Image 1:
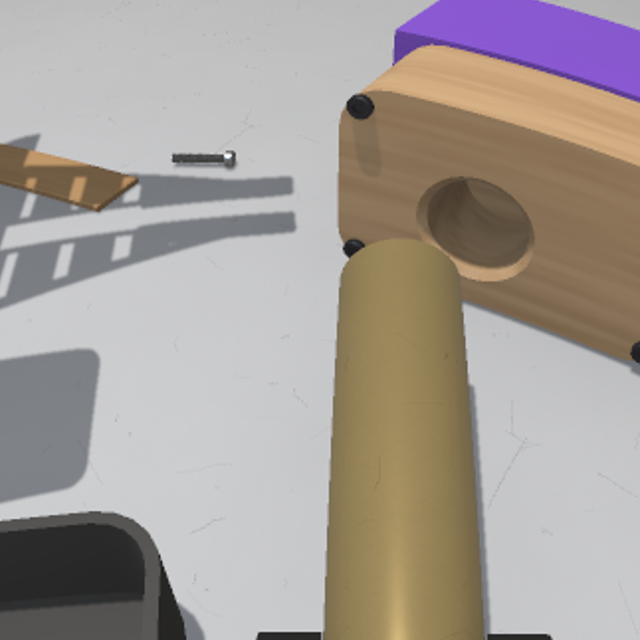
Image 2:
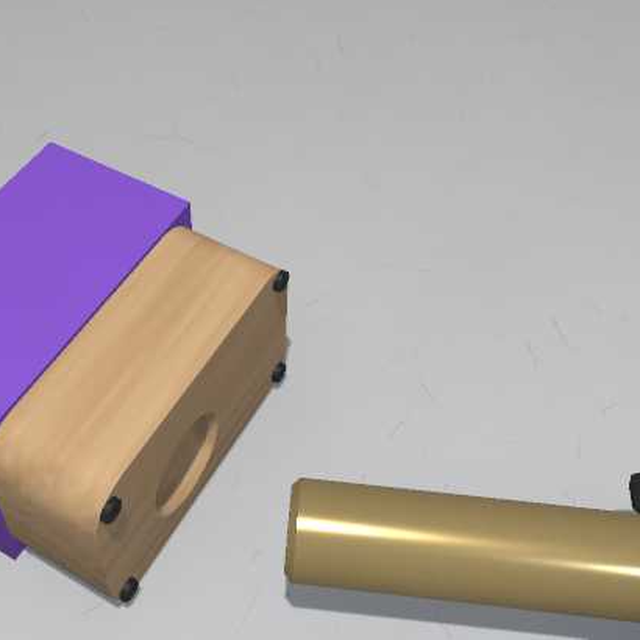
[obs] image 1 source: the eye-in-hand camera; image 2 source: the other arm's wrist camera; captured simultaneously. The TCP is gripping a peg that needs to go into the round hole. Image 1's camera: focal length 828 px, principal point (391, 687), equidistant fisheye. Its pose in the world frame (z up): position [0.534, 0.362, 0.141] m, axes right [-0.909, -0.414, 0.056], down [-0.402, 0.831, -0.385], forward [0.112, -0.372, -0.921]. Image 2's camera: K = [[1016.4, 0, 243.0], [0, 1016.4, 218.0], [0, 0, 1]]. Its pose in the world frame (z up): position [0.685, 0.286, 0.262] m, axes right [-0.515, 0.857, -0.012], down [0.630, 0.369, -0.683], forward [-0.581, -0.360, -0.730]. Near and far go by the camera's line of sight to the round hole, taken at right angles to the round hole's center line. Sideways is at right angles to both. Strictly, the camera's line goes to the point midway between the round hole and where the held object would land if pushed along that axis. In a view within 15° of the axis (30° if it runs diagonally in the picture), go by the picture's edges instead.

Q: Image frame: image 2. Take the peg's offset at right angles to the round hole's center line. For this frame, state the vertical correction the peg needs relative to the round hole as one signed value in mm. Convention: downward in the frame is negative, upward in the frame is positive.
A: +2 mm
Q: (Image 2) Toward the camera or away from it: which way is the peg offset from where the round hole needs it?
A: Toward
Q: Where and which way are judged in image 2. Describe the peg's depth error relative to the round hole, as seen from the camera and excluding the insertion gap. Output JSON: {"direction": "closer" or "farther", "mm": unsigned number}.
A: {"direction": "closer", "mm": 7}
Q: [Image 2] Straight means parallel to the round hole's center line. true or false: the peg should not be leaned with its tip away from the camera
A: false
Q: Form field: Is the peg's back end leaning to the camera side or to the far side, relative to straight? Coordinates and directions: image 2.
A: The back end leans 12° to the far side.
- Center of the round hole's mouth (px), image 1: (474, 230)
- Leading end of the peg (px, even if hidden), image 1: (399, 278)
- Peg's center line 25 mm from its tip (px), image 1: (401, 362)
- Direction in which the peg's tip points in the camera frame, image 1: [0.00, -0.93, 0.36]
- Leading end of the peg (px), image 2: (287, 528)
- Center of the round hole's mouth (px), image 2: (187, 464)
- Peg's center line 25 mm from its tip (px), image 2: (391, 540)
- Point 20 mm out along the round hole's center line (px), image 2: (253, 499)
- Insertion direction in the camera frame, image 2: [-0.86, -0.37, 0.36]
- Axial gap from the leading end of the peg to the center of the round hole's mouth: 33 mm
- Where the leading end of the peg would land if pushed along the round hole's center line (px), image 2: (175, 467)
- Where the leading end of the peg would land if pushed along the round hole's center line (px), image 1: (457, 204)
